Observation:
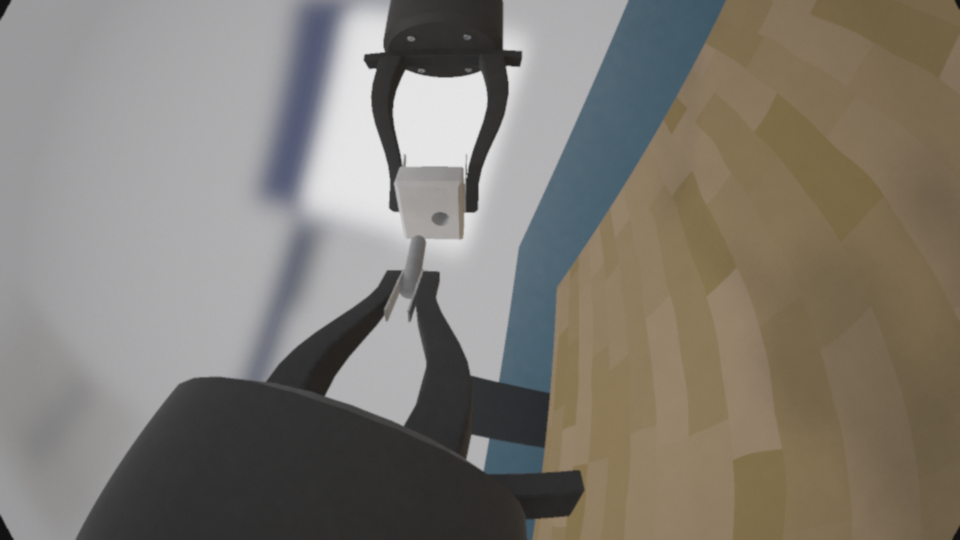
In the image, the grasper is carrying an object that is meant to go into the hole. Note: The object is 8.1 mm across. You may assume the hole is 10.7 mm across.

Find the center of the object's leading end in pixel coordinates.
[419, 237]
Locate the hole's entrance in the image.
[440, 219]
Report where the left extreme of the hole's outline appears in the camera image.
[431, 217]
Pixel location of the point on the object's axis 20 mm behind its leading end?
[413, 268]
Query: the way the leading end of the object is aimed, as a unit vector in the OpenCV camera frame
[0.01, -0.78, 0.63]
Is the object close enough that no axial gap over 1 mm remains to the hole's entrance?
No
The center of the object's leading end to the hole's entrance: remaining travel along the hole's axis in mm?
23.8 mm
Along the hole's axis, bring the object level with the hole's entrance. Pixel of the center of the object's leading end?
[425, 206]
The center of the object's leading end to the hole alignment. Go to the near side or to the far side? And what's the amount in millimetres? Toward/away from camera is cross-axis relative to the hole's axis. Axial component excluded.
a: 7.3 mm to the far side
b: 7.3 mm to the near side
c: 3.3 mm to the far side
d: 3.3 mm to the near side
a
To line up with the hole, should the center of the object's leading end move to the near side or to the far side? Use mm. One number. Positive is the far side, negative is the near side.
7.3
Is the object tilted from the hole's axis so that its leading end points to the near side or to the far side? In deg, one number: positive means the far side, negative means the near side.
-1
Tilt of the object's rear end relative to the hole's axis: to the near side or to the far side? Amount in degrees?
1° to the far side
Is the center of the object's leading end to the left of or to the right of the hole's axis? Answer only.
Left
